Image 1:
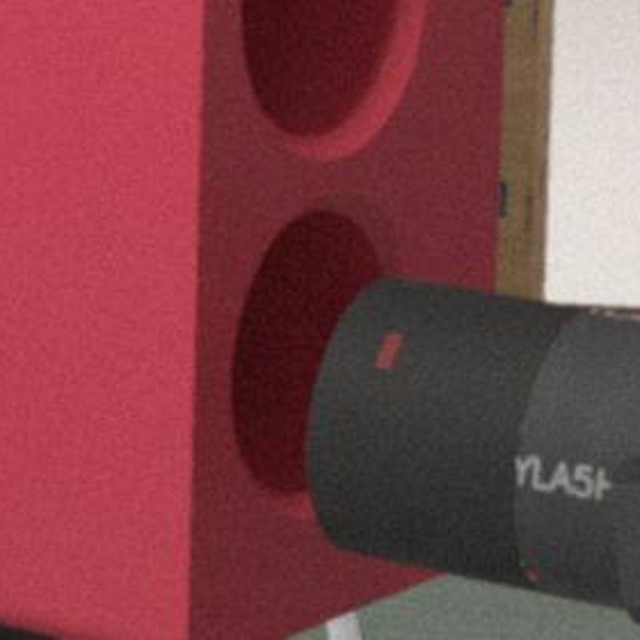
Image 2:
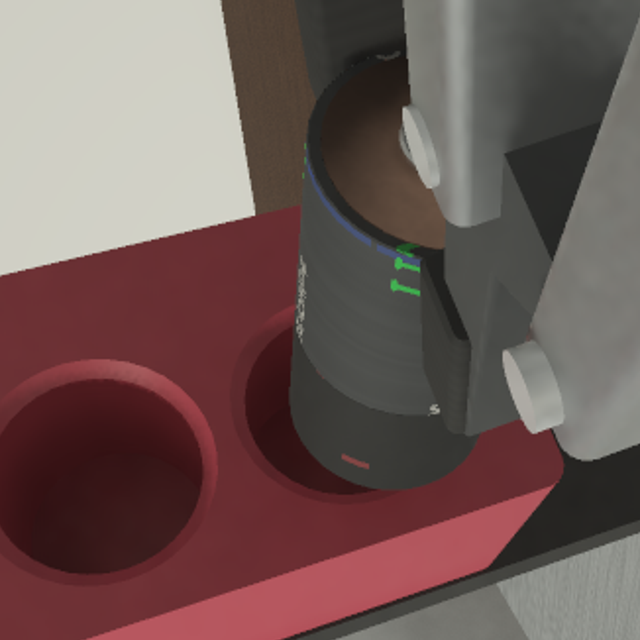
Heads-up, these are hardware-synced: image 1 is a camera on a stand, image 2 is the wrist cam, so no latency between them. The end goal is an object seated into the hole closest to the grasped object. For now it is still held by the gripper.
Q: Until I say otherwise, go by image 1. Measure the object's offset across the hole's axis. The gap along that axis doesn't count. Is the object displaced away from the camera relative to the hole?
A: No
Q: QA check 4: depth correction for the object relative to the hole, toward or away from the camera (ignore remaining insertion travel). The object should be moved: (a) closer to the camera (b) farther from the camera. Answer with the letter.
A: b
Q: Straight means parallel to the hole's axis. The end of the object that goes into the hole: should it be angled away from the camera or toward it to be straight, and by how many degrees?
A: Away from the camera, 6°
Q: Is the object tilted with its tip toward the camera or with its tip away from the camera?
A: It's tilted 6° with its tip toward the camera.
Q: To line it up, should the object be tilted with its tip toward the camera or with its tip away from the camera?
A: Tilt it 6° with its tip away from the camera.
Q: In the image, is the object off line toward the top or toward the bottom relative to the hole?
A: Toward the bottom
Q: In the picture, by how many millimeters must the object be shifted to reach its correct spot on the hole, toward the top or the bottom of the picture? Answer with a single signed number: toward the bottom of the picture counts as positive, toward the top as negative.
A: -4.8 mm
